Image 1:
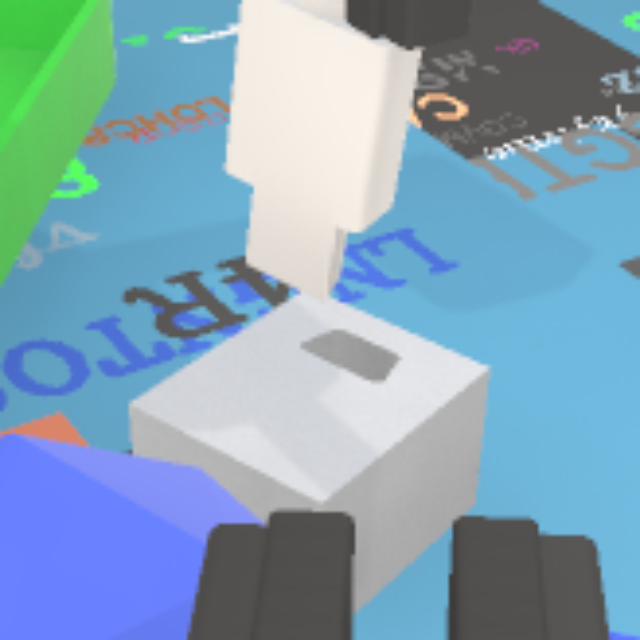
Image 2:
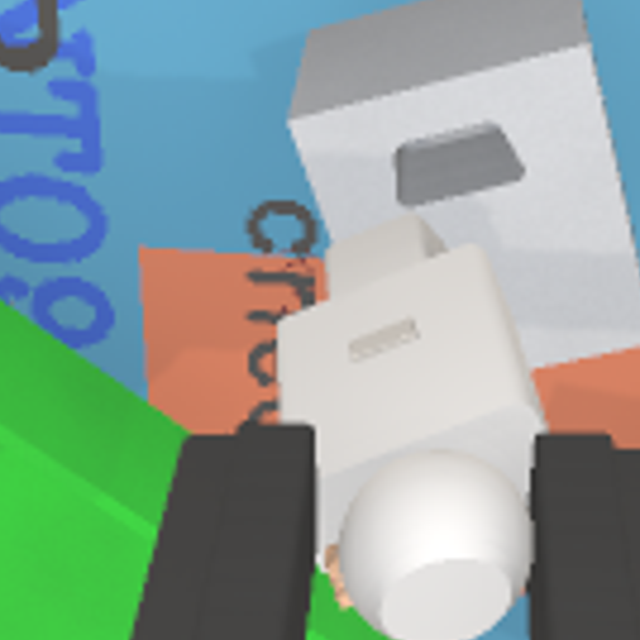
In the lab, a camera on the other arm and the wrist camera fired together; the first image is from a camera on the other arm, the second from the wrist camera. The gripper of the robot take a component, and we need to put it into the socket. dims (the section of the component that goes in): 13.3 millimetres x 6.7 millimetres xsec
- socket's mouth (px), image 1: (353, 353)
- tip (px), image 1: (296, 272)
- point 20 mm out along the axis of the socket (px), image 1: (358, 229)
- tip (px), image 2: (381, 253)
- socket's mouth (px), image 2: (454, 164)
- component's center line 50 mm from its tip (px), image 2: (440, 573)
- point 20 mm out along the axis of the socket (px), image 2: (453, 258)
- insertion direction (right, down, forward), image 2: [0.02, -0.59, 0.81]
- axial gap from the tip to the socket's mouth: 11.2 mm
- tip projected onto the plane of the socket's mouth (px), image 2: (386, 201)
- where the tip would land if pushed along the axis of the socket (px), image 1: (295, 339)

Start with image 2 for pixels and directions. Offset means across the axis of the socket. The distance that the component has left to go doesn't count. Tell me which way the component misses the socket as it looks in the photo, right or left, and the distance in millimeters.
Left, 7.2 millimeters

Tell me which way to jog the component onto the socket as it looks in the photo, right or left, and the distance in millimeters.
Right, 7.2 millimeters

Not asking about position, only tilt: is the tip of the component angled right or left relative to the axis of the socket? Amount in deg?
left, 8 degrees

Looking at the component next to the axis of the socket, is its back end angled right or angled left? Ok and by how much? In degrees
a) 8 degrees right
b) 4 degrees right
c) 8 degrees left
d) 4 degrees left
a

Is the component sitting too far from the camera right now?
Yes

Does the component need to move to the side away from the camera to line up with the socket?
No

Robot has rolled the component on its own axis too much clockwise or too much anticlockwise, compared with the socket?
anticlockwise

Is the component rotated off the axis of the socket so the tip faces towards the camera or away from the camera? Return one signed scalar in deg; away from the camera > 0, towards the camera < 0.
3

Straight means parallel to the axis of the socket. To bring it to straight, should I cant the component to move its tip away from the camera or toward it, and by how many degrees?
Tip toward the camera, 3°

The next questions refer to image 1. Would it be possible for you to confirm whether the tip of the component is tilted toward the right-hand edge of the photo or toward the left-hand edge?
It is tilted toward the left-hand edge.
